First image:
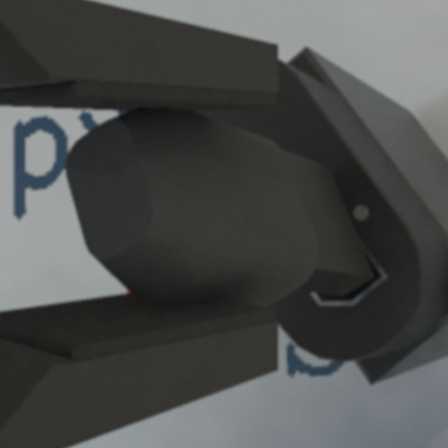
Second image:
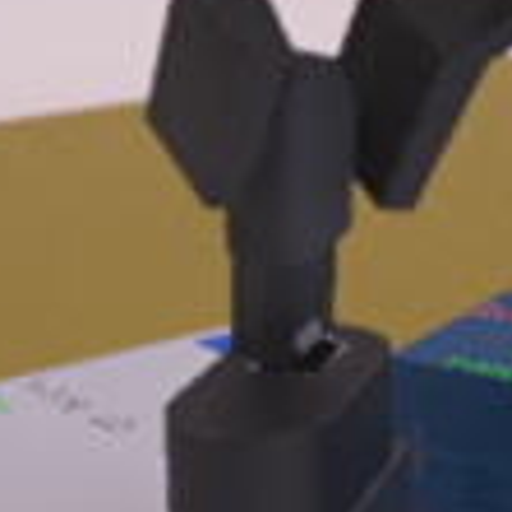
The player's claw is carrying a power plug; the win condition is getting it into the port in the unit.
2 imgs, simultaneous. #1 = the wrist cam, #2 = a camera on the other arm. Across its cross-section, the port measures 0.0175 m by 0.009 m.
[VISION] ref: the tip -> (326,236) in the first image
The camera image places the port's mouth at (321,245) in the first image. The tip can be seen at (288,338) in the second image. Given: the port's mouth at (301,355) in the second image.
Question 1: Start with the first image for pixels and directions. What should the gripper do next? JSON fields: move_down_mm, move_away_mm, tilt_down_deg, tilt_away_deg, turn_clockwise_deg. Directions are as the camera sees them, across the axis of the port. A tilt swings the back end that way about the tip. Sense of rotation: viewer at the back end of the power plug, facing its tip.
{"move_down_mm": 1.4, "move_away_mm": 1.5, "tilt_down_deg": 3, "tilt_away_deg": -9, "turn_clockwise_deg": -10}
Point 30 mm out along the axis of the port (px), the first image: (207,237)
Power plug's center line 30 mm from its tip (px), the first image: (173,202)
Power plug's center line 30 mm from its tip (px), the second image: (291,133)
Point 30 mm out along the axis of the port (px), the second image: (300,141)
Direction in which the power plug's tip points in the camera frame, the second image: [-0.02, 0.82, 0.57]
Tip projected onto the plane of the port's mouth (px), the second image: (288,354)
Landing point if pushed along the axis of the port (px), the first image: (333,236)

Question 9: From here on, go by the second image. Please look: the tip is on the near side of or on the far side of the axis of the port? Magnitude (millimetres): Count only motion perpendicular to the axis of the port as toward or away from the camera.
Far side, 0.7 mm

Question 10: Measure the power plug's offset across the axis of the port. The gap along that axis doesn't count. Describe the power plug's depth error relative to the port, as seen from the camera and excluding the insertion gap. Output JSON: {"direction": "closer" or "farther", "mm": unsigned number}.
{"direction": "farther", "mm": 0.7}
